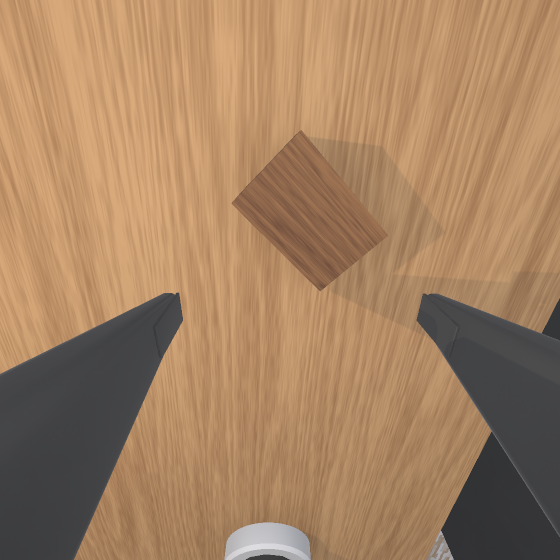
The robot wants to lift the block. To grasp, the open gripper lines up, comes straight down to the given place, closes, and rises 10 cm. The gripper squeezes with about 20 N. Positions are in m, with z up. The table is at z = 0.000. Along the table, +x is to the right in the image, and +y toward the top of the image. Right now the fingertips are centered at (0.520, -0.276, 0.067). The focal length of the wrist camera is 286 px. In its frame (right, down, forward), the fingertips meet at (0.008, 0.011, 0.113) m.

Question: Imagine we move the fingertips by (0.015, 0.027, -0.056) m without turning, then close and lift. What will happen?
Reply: It's held firmly, and lifts cleanly.

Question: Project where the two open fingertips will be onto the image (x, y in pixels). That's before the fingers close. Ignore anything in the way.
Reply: (235, 210) and (410, 211)
